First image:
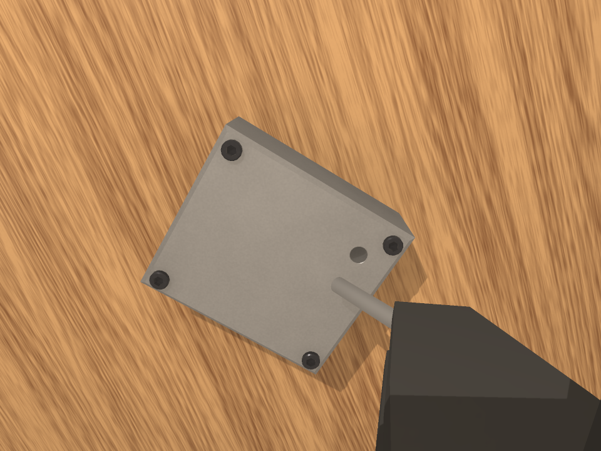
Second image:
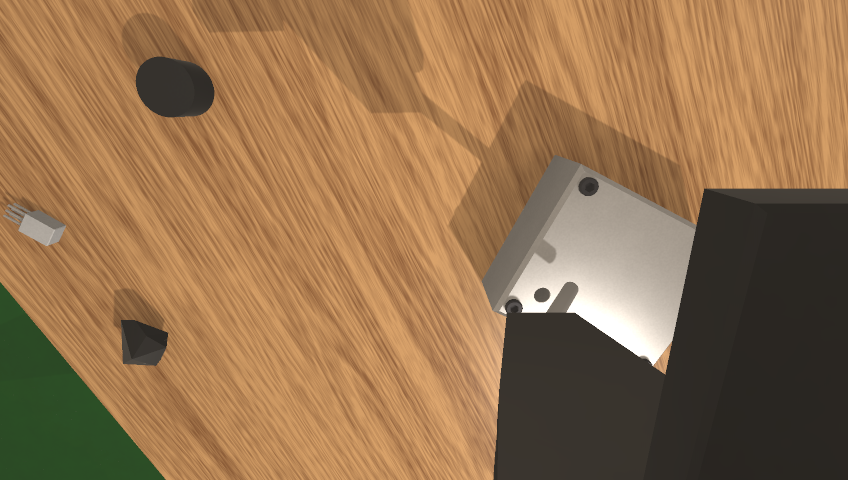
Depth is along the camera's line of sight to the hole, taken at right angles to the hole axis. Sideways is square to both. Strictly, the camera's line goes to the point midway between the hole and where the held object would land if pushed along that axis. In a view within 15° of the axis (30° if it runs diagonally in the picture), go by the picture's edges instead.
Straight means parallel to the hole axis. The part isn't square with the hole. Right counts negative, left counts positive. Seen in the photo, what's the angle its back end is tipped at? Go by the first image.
-32.0°
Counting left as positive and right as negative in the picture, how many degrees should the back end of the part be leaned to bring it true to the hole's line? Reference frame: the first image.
32.0°
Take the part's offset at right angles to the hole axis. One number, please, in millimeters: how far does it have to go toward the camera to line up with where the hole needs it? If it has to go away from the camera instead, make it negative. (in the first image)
+4.5 mm
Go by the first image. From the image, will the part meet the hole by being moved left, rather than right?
No
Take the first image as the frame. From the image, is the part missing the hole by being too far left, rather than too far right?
Yes
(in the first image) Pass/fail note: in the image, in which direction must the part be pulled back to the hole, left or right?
Right
